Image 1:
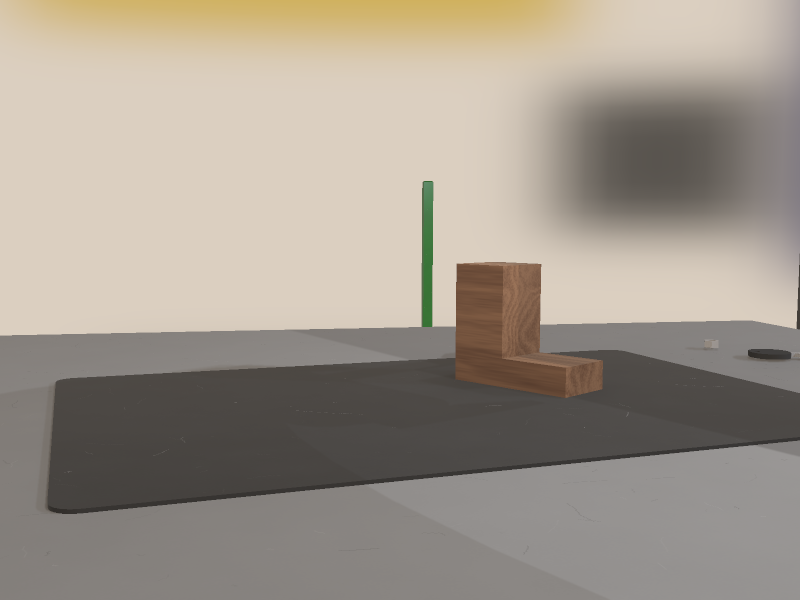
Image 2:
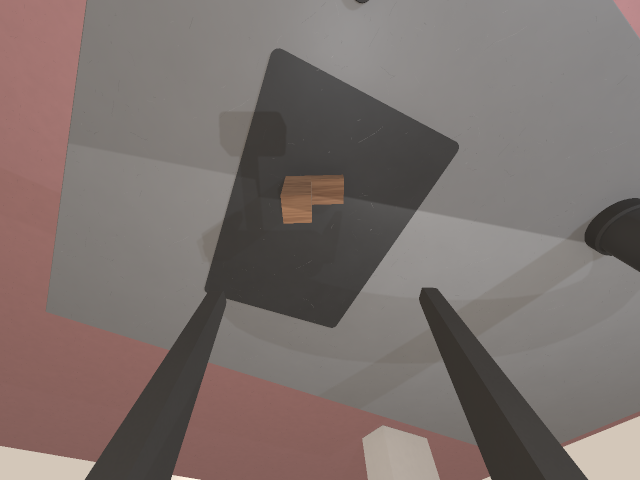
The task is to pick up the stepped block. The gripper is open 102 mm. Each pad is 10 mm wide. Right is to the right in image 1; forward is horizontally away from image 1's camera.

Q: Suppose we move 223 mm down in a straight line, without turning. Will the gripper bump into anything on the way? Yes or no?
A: No
